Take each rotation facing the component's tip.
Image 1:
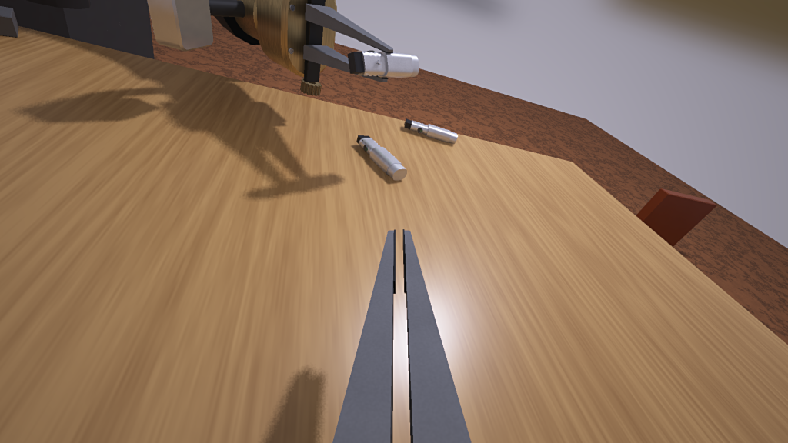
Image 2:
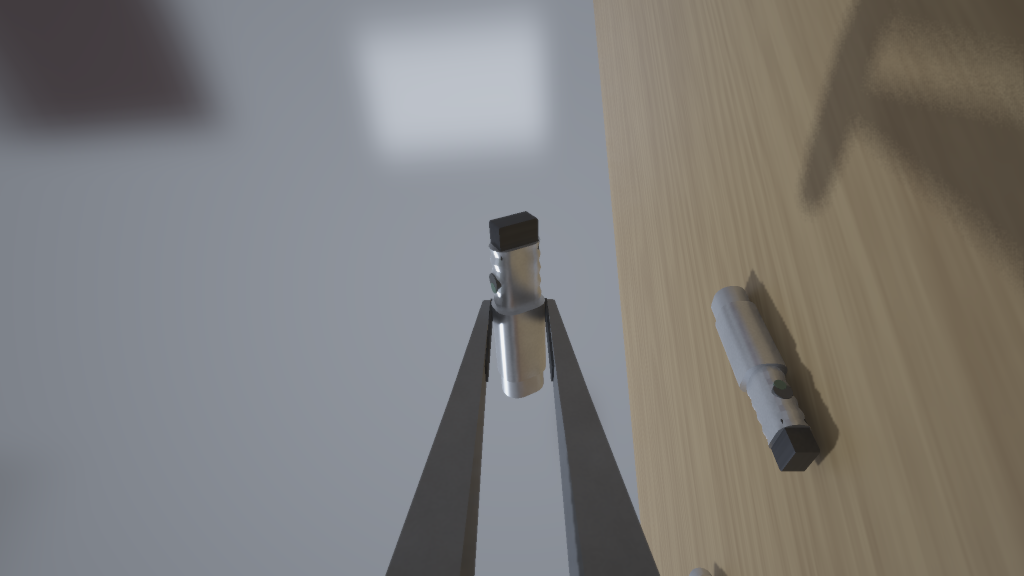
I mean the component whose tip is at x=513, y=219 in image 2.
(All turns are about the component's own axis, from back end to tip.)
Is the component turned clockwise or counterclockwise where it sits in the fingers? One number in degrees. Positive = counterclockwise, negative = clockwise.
28
